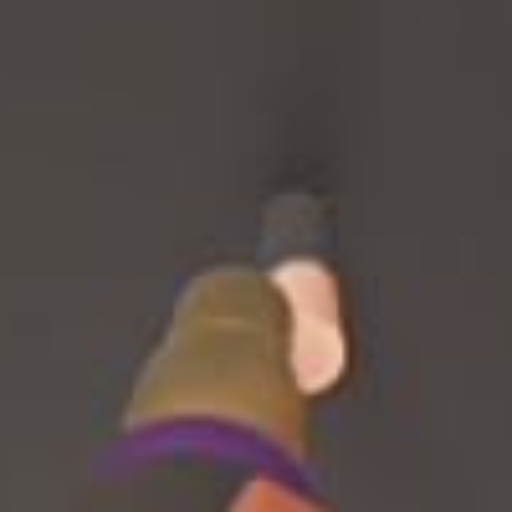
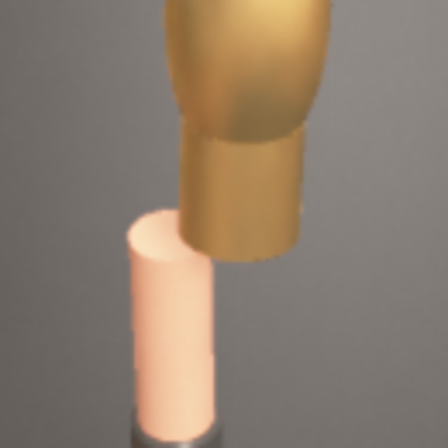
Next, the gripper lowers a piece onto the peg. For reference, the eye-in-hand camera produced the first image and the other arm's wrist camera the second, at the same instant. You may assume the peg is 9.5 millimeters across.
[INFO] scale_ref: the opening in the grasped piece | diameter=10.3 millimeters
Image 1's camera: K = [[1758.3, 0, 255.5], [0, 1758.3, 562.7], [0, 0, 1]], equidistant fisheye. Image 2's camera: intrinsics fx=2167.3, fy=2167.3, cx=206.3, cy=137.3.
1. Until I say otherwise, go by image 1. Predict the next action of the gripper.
Swing the piece's rear end 3 deg to the right and 9 deg toward the top of the picture, pivoting on its leading end. Move the piece 7.9 mm to the right and 4.9 mm toward the bottom of the picture. Then guide it straight on.
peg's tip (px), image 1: x=303, y=354
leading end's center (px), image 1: x=235, y=321
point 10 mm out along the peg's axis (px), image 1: x=304, y=377
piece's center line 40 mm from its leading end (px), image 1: x=204, y=491
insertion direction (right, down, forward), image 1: [0.01, -0.38, 0.93]
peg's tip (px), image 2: x=169, y=235
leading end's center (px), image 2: x=238, y=233
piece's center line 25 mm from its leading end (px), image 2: x=246, y=32
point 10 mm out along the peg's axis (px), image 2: x=167, y=166
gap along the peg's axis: 3.8 mm
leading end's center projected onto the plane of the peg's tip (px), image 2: x=238, y=259
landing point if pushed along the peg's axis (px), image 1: x=236, y=313

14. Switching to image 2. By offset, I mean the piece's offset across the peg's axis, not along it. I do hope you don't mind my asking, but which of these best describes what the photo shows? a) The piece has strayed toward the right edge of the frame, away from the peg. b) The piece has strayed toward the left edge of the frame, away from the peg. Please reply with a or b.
a

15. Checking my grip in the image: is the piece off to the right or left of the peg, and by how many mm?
Right, 7.9 mm

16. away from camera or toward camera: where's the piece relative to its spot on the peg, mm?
toward camera, 4.7 mm

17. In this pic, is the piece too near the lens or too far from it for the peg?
Too near
